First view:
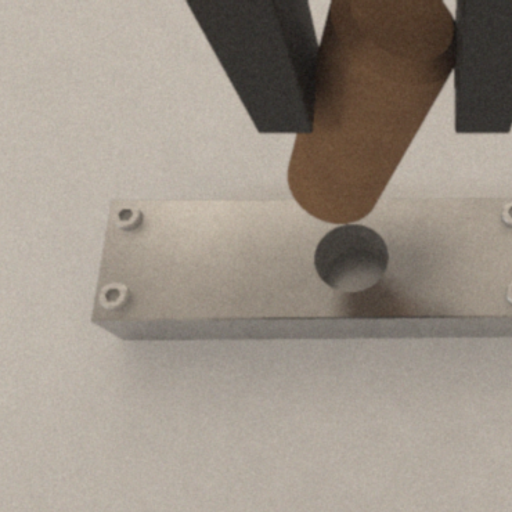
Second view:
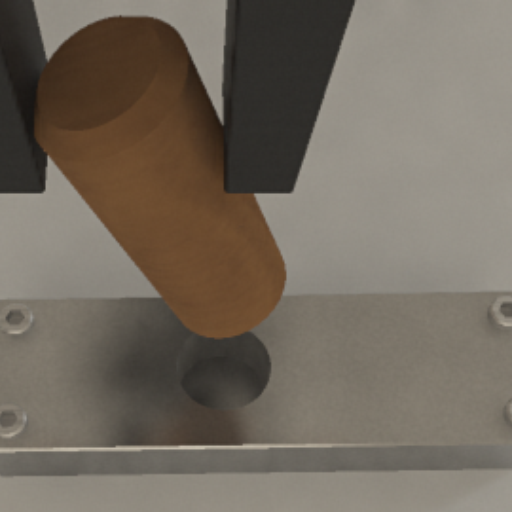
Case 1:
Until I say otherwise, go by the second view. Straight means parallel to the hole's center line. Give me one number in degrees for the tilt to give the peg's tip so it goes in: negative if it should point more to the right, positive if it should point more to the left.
+20°
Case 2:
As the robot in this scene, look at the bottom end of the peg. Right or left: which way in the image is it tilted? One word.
right
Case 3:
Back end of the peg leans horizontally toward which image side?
Left
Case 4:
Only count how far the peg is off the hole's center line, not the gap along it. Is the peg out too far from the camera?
No
